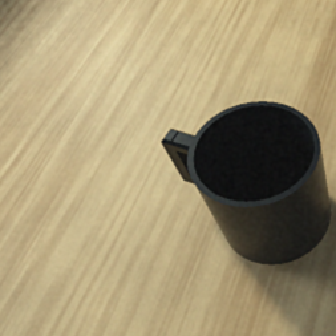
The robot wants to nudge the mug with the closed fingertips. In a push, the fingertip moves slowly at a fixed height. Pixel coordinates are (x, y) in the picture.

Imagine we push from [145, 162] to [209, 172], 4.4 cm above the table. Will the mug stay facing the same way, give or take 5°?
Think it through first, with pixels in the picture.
In the picture, it goes mostly right.
The center of mass is at [260, 188]. Projected to the push's height, it's at [257, 179].
The push's line passes through the center of mass.
Pushing right, through the center of mass, slides it with almost no turn.
Answer: Yes
